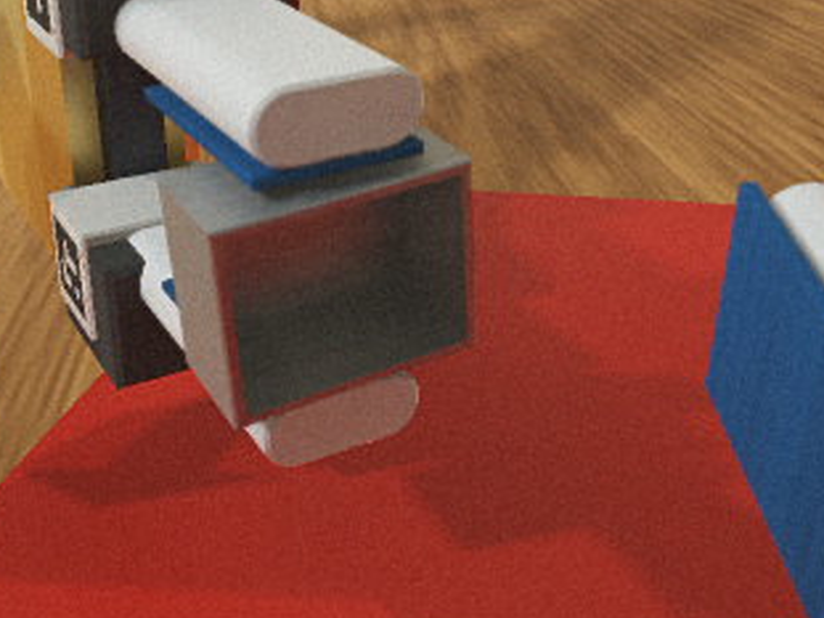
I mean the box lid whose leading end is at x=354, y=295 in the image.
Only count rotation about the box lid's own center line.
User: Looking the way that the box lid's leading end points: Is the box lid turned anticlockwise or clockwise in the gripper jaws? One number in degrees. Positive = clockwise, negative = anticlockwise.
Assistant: 4
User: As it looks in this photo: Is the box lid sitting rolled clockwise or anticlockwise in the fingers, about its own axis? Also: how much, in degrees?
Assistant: anticlockwise, 4°
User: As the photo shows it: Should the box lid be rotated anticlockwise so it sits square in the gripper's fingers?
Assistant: no
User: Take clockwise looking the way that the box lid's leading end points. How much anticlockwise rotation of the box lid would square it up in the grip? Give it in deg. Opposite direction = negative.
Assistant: 4
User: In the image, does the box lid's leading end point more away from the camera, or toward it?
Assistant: toward
